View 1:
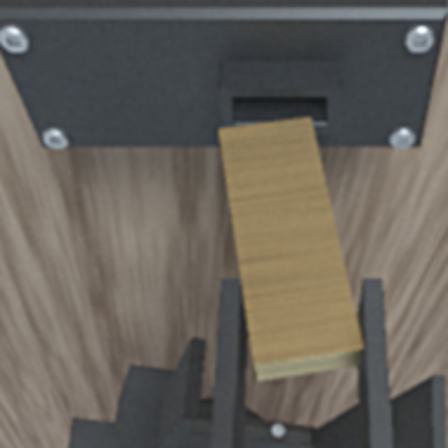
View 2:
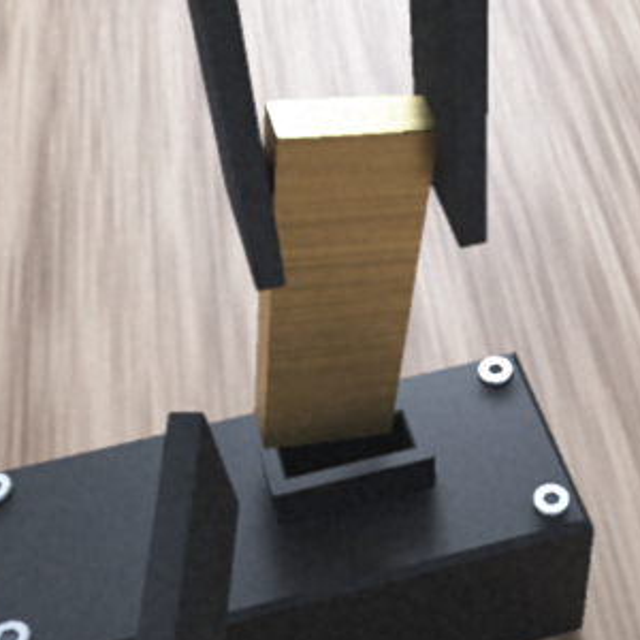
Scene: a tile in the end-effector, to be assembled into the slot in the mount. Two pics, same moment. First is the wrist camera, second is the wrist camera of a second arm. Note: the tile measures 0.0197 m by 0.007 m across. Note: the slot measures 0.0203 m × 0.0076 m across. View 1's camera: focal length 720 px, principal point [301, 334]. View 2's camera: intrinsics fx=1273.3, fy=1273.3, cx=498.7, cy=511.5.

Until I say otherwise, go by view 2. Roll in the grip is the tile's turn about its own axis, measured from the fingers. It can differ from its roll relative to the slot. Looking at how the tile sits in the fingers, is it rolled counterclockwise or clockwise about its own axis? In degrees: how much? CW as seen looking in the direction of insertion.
0 deg
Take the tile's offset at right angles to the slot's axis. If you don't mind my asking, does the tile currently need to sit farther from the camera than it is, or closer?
farther
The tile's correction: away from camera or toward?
Away from the camera.
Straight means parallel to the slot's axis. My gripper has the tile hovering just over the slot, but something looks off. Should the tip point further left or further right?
Further right.
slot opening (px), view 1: [279, 111]
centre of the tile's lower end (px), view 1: [265, 134]
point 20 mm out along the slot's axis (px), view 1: [278, 182]
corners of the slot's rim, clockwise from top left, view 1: [232, 98], [326, 98], [325, 124], [235, 124]
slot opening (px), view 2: [345, 443]
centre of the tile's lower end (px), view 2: [322, 424]
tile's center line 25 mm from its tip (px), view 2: [334, 305]
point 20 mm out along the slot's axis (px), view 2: [332, 356]
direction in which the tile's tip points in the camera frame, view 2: [-0.17, 0.61, 0.78]
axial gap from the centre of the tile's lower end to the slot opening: 6 mm
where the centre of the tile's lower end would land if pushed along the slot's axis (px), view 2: [326, 450]
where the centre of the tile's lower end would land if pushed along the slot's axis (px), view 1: [266, 112]
